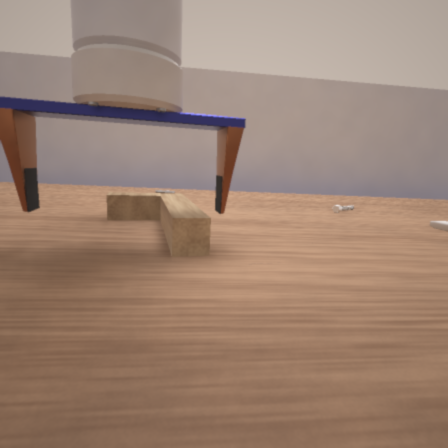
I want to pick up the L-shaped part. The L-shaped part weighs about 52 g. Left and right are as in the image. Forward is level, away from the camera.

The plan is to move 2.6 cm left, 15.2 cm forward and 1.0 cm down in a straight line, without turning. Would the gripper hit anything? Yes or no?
No
